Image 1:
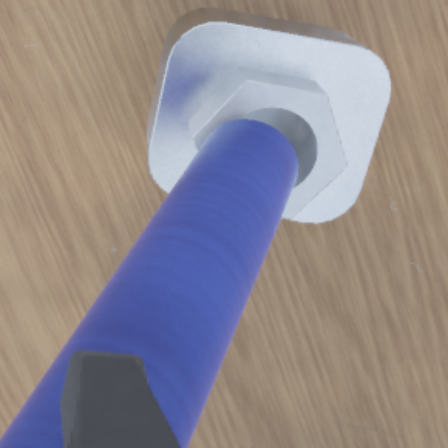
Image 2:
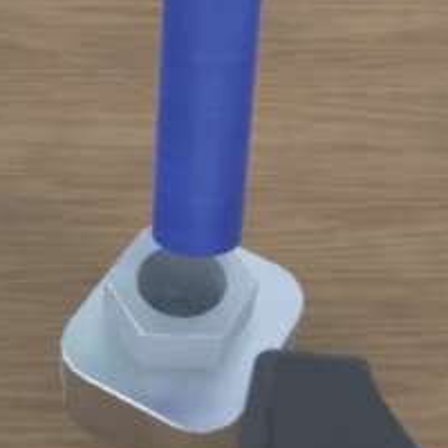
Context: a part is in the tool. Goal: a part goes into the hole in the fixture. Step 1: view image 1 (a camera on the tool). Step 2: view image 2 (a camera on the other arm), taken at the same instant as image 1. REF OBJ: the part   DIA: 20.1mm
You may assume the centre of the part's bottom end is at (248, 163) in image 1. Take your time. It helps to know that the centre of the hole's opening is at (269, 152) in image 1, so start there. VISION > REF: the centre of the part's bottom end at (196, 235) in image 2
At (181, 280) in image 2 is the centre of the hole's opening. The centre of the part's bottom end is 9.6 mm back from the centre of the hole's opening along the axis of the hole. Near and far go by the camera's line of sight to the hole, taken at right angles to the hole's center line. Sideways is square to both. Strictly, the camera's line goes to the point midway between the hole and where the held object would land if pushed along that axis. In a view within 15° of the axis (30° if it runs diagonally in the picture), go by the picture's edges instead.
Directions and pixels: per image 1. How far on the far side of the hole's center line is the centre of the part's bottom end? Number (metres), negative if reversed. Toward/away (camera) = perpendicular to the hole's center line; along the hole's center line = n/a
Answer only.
-0.003
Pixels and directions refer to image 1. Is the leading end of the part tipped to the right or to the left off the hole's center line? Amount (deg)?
22° right
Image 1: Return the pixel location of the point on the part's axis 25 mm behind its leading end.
(216, 223)
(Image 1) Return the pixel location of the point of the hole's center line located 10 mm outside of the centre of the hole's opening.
(277, 168)
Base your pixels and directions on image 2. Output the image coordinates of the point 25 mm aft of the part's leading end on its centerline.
(203, 131)
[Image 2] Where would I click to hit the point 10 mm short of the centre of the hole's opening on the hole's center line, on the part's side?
(184, 252)
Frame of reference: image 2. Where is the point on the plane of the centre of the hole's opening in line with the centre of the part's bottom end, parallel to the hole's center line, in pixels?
(193, 262)
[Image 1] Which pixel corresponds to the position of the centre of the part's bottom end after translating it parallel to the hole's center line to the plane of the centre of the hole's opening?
(242, 147)
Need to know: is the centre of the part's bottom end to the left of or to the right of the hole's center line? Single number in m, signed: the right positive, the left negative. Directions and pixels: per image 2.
0.002
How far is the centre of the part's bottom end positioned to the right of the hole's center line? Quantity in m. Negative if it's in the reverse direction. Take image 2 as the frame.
0.002
